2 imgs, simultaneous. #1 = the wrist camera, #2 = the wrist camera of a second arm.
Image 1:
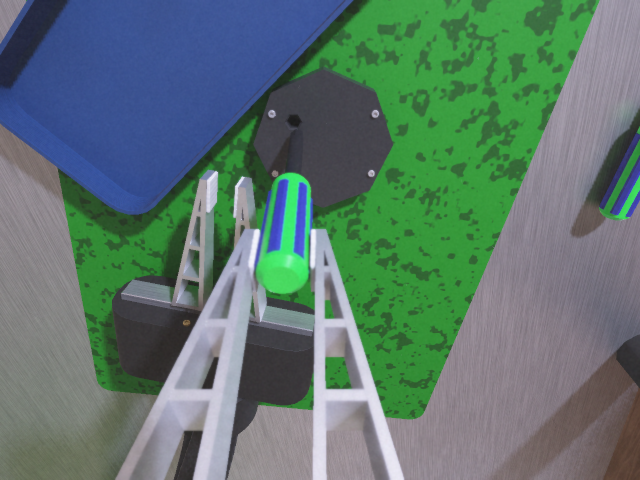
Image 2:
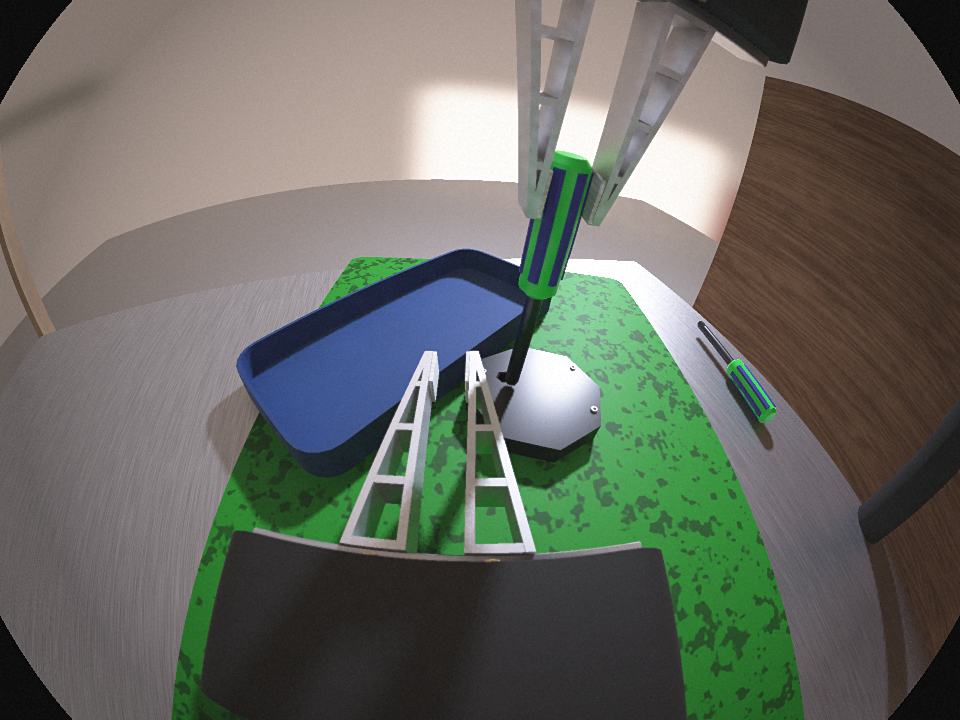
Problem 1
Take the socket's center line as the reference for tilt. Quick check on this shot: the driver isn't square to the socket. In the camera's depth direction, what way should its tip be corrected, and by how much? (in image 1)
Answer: Away from the camera, 5°
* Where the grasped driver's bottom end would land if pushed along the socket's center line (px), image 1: x=297, y=133
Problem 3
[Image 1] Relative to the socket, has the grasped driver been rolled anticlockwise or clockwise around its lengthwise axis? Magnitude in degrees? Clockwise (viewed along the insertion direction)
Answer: Clockwise, 20°
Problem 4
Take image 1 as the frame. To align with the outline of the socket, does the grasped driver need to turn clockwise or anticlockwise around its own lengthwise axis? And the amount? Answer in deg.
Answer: Anticlockwise, 20°
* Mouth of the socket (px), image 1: x=293, y=122
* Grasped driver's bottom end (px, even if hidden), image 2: x=511, y=381
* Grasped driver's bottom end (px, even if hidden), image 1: x=297, y=135
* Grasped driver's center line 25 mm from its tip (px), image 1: x=295, y=151
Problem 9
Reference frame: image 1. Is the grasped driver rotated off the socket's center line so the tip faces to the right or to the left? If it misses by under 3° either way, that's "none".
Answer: none
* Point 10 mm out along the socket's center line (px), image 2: x=507, y=365
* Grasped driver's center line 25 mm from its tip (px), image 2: x=519, y=352
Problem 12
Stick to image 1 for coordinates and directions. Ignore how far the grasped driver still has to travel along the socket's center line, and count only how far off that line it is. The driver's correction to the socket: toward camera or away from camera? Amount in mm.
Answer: Toward camera, 6.4 mm.
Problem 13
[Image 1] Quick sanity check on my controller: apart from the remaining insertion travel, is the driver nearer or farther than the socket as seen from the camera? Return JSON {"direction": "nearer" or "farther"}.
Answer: {"direction": "farther"}
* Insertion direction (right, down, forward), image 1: [0.00, -0.51, 0.86]
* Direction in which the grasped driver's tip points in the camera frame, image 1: [0.00, -0.59, 0.81]
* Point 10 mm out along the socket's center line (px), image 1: x=292, y=126
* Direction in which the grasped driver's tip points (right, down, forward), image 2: [-0.12, 0.69, 0.72]
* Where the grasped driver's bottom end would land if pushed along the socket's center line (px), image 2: x=510, y=384
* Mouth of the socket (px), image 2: x=504, y=376
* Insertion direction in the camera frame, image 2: [-0.10, 0.75, 0.65]
